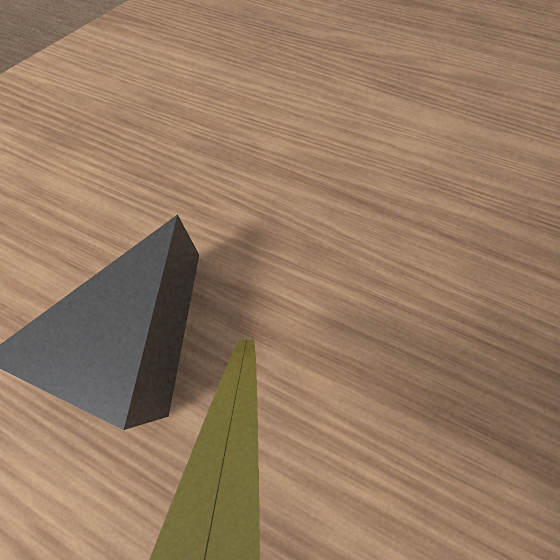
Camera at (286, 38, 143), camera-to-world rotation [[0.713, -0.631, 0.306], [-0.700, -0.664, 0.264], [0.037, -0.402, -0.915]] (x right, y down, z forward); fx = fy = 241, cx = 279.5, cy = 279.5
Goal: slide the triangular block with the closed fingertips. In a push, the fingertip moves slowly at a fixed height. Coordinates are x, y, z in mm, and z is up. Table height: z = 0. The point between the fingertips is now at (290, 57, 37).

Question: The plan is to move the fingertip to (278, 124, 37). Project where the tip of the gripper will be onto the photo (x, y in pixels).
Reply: (137, 259)

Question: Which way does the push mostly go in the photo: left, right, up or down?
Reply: left

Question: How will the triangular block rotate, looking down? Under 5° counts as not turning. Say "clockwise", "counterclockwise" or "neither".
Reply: counterclockwise
